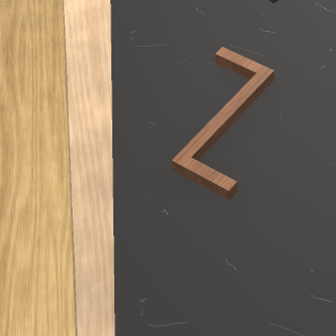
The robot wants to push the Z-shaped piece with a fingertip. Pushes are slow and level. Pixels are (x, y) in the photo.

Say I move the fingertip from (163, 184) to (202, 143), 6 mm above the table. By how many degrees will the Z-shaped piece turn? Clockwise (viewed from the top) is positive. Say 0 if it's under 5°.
0
